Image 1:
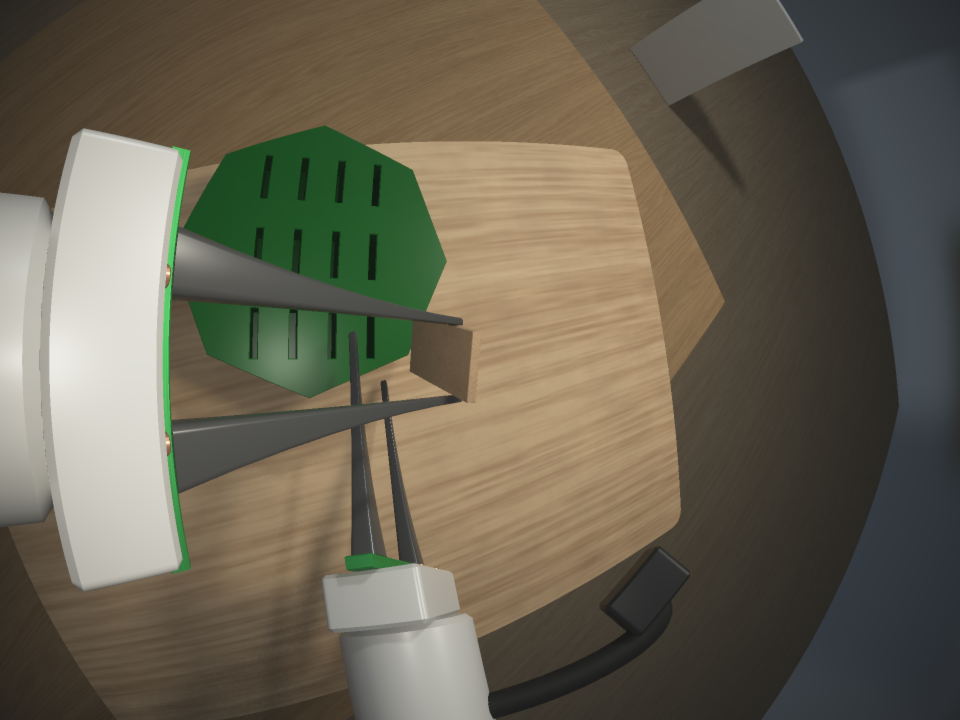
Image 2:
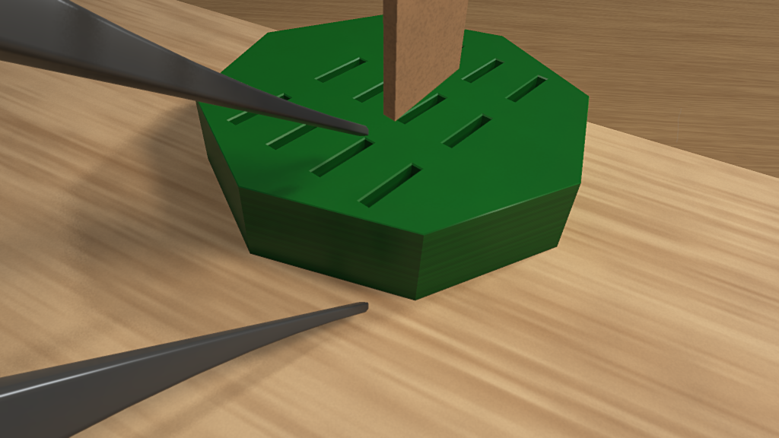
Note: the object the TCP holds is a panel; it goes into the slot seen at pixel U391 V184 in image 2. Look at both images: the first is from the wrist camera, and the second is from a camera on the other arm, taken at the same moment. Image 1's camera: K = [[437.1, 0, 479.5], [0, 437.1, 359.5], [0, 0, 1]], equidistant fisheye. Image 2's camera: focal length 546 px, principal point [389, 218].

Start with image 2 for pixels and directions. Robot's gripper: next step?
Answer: Swing the panel's tail end 12 deg further from the camera, pivoting on its leading end. Move the panel 7.1 mm to the left and 14.0 mm further from the camera. Then push it straight in.

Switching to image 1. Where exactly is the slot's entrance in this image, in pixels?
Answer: [370, 334]

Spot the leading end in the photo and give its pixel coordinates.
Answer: [414, 344]

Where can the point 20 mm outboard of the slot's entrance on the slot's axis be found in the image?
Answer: [377, 332]

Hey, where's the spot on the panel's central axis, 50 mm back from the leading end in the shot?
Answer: [460, 362]

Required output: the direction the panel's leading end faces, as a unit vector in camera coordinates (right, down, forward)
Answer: [-0.51, -0.18, 0.84]

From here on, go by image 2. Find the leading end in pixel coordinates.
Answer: [422, 91]

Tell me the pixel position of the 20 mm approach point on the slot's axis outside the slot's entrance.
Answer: [394, 136]

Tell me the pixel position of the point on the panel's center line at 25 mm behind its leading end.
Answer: [428, 10]

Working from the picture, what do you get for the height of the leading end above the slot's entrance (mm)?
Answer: 45.3 mm

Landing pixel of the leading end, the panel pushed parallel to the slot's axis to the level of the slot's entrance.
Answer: [409, 212]

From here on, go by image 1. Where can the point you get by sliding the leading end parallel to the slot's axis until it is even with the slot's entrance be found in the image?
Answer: [392, 346]

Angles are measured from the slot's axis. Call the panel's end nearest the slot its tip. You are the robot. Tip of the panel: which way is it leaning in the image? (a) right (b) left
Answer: b

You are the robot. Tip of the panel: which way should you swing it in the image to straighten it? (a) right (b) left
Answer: a
